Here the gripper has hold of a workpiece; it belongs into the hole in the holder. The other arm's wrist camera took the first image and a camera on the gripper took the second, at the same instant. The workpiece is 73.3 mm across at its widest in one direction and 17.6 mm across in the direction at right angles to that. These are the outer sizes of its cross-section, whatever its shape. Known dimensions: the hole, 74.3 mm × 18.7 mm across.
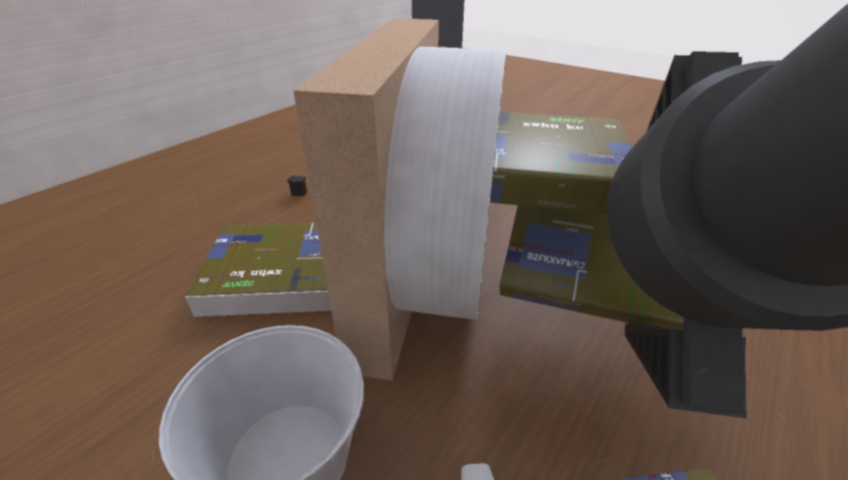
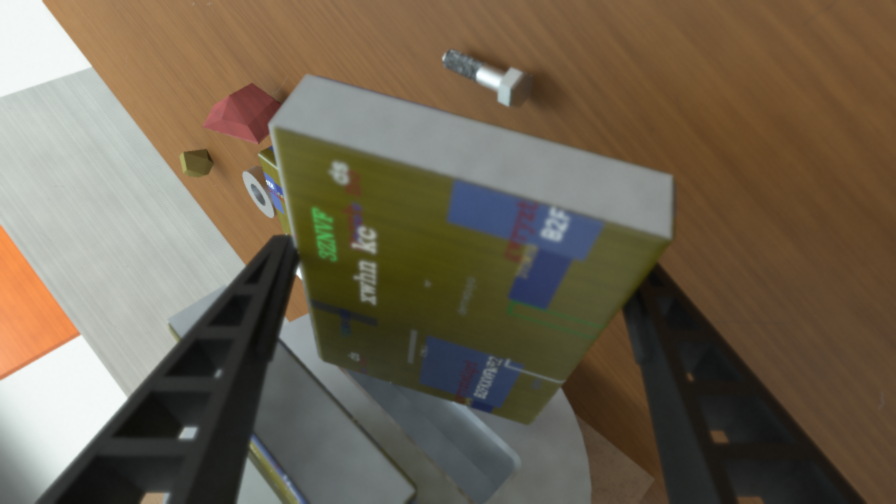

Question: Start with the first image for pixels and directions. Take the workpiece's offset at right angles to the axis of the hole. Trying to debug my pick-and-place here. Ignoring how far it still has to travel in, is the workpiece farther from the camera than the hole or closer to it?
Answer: Farther
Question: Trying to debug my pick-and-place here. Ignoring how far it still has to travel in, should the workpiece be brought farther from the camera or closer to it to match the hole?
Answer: Closer
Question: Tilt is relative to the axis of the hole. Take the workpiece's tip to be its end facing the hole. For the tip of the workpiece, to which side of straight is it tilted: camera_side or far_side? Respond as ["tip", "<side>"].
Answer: ["tip", "far_side"]
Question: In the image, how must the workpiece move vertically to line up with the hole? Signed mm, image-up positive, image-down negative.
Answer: +5 mm
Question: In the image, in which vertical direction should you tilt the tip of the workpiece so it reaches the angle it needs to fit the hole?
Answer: Down
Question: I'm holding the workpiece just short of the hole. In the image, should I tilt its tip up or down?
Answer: Down
